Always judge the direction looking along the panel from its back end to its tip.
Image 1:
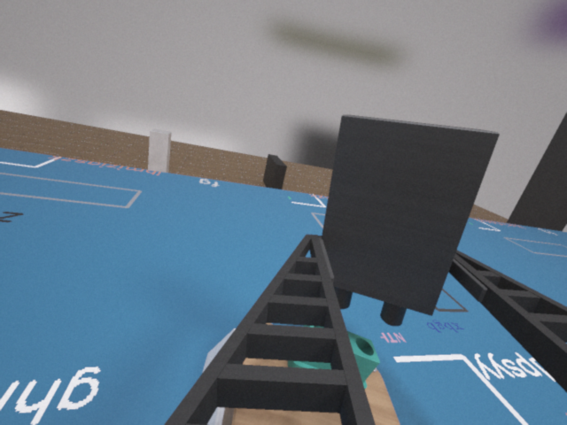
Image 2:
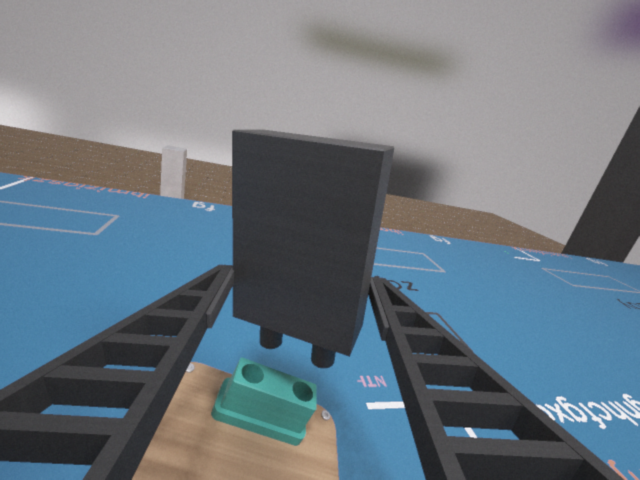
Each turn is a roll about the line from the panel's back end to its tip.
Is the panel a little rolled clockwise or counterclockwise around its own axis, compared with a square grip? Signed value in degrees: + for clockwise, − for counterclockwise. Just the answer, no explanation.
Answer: 21
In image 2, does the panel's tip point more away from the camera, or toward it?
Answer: Away
